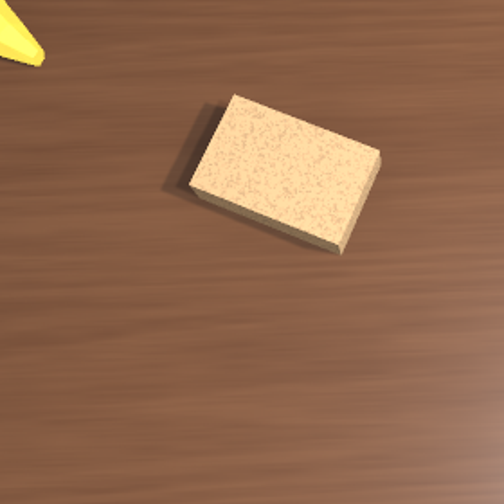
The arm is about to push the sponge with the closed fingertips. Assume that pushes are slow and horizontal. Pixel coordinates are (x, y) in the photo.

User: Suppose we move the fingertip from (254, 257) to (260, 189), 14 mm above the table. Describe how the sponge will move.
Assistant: It slides, and turns clockwise by about 30° (seen from above).
